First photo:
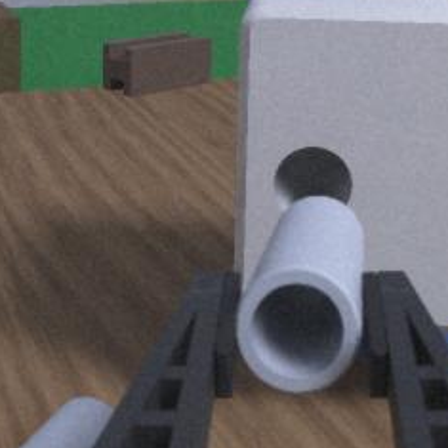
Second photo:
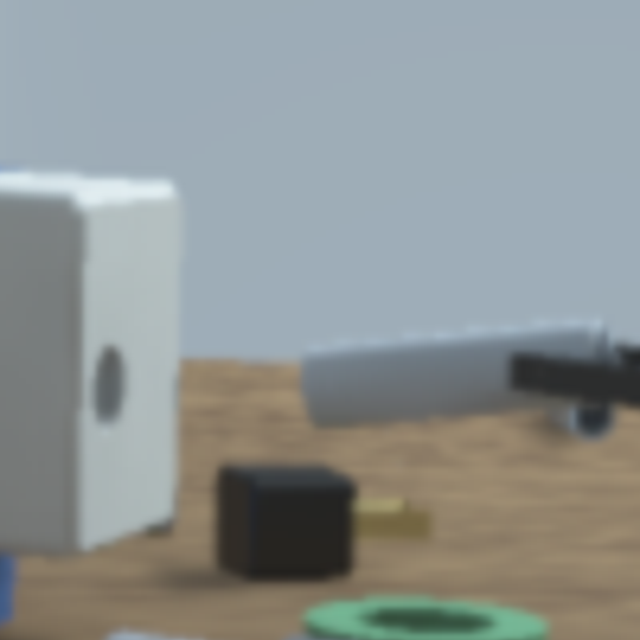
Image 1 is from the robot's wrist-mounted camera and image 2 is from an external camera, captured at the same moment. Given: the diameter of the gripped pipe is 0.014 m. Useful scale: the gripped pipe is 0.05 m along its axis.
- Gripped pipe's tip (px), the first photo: [318, 242]
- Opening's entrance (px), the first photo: [312, 185]
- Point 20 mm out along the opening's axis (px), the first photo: [312, 221]
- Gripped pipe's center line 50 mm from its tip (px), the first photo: [297, 329]
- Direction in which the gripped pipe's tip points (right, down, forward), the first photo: [0.06, 0.04, 1.00]
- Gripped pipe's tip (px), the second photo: [316, 388]
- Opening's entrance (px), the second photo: [109, 387]
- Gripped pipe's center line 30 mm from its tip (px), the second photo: [487, 372]
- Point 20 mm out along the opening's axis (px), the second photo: [221, 396]
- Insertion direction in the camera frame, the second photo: [-0.97, -0.10, 0.21]
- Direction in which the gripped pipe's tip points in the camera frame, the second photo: [-0.95, 0.06, 0.30]
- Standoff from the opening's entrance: 36.2 mm
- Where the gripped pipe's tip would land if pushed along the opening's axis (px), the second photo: [111, 372]
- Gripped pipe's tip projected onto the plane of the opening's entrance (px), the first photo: [317, 171]
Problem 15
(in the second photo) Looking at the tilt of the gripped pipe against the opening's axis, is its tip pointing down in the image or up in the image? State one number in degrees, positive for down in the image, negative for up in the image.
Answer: +9.1
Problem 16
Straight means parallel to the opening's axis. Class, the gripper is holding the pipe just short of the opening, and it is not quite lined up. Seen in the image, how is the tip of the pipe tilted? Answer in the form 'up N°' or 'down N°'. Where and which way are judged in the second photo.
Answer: down 9.1°
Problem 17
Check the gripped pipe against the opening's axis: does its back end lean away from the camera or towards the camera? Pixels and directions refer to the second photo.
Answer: Towards
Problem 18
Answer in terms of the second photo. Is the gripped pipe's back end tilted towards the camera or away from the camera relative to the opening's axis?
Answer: Towards
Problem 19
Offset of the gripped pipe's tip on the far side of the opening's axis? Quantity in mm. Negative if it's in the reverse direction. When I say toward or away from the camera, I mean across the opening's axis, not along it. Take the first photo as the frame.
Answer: -2.5
